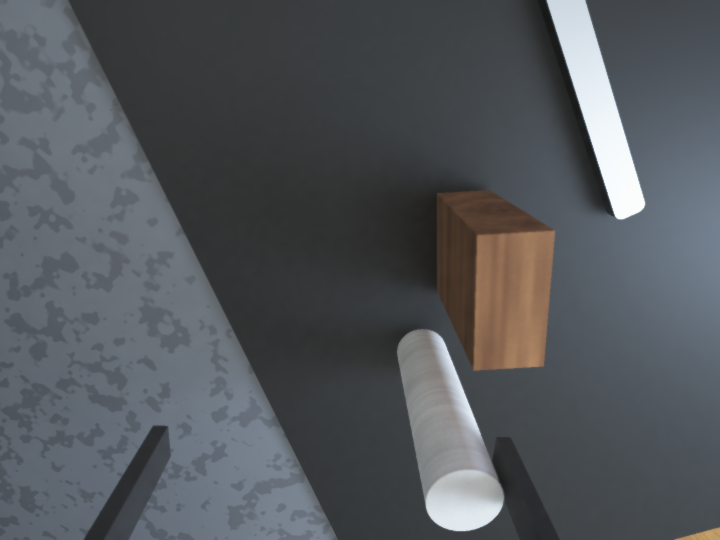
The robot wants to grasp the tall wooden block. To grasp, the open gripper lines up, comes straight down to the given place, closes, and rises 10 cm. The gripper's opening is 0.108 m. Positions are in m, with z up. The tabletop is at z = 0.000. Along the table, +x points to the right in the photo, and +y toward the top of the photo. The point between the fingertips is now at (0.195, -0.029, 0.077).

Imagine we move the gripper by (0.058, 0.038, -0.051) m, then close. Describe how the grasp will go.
It's held firmly, and lifts cleanly.

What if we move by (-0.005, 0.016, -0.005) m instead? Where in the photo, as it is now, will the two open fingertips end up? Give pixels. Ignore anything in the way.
(153, 389) and (477, 401)

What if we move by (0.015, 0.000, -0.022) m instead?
(231, 400) and (515, 410)
